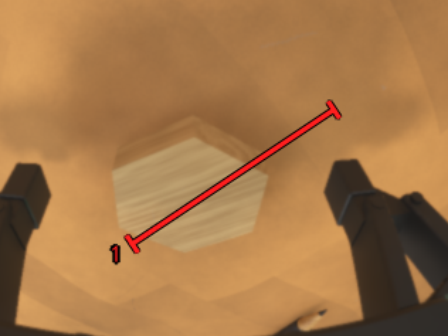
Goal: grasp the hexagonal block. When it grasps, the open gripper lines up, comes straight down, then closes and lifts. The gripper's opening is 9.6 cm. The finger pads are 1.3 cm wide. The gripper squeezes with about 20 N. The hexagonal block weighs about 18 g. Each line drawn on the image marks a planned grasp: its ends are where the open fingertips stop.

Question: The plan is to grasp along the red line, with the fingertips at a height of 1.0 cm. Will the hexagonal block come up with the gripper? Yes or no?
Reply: Yes
